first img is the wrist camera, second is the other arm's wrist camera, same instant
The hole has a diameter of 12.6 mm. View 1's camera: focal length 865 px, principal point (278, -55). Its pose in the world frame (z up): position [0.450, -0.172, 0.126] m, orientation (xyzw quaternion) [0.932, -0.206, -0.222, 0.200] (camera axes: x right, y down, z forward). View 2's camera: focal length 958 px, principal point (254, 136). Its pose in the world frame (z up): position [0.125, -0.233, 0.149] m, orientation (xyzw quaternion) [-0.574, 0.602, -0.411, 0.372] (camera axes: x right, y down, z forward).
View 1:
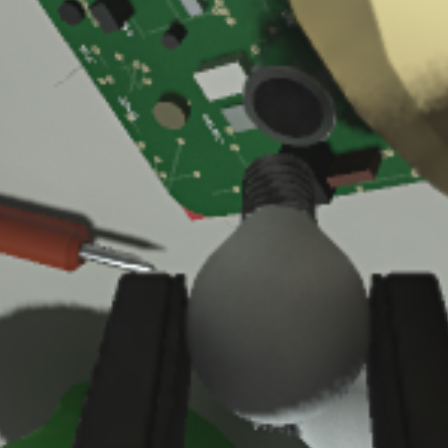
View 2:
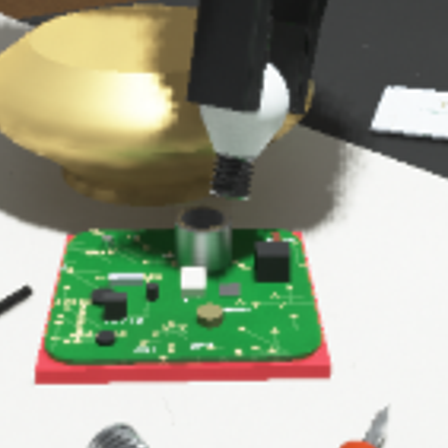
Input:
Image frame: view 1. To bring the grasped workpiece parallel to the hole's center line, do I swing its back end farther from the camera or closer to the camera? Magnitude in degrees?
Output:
7 degrees farther

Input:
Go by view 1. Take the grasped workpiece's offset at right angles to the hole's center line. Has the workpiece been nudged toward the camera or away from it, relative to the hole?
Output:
Away from it
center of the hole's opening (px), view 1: (287, 108)
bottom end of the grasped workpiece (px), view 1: (278, 178)
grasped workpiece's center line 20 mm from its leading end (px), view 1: (278, 277)
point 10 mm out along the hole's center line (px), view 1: (267, 147)
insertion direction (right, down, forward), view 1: [0.33, -0.46, 0.82]
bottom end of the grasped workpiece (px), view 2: (229, 195)
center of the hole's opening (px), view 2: (203, 218)
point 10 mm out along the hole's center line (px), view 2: (203, 187)
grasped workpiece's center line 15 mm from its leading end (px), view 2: (237, 143)
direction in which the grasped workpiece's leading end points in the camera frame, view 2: [-0.16, 0.98, 0.08]
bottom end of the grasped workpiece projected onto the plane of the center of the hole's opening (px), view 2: (228, 222)
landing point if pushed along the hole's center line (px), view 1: (295, 143)

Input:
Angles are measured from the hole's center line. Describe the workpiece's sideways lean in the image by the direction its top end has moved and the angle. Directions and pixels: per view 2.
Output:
Right, 8°

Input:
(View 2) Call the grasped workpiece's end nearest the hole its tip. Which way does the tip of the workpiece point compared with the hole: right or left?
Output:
Left

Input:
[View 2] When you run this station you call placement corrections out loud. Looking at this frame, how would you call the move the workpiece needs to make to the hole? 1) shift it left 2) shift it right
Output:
1

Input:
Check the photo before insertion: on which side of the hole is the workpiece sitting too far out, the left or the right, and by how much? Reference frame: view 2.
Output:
The right, 7.3 mm
